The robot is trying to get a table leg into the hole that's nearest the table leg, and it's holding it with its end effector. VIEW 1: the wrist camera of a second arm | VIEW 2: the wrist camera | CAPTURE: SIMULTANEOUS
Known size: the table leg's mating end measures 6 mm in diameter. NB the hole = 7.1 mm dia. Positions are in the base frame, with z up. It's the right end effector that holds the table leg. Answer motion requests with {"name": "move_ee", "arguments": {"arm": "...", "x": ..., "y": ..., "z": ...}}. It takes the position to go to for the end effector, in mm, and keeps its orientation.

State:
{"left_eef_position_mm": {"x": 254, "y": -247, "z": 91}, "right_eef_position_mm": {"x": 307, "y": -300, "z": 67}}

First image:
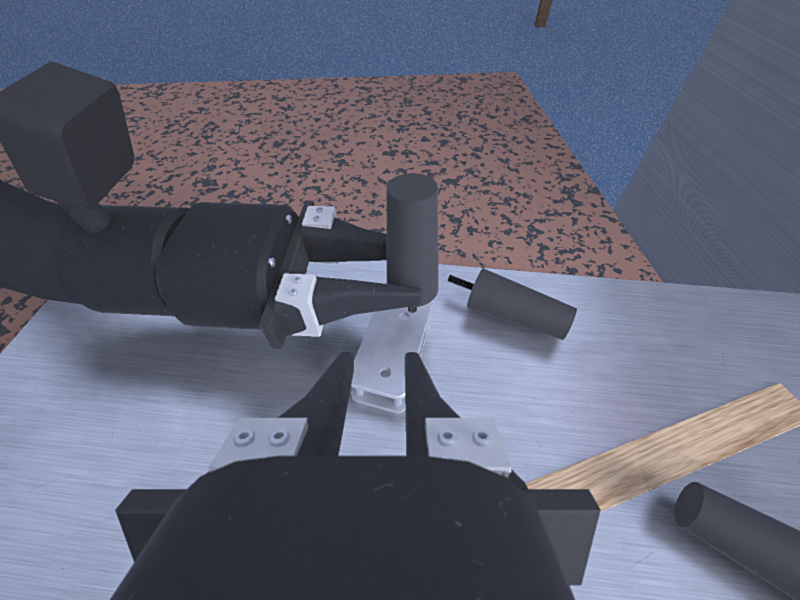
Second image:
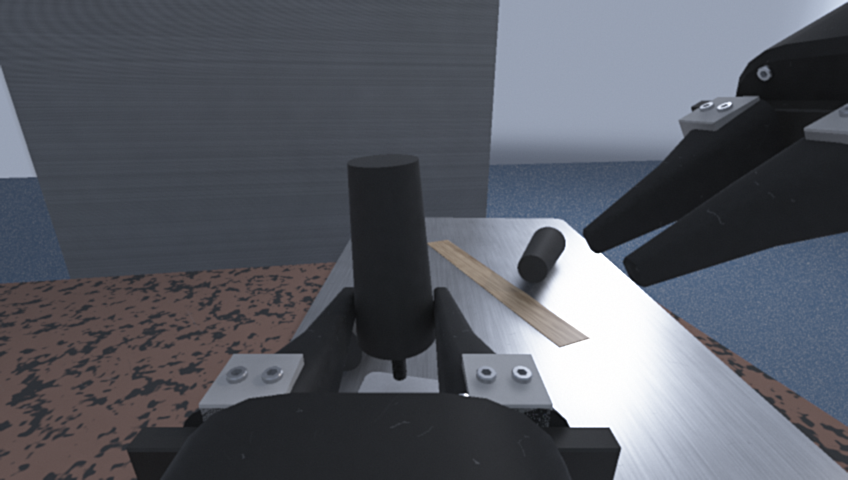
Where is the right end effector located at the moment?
{"x": 307, "y": -300, "z": 67}
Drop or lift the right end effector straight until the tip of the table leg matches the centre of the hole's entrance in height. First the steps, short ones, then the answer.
Now at {"x": 307, "y": -300, "z": 67}
Move by {"x": 0, "y": 0, "z": -8}
x: 307 + 0 = 307
y: -300 + 0 = -300
z: 67 - 8 = 59
Answer: {"name": "move_ee", "arguments": {"arm": "right", "x": 307, "y": -300, "z": 59}}
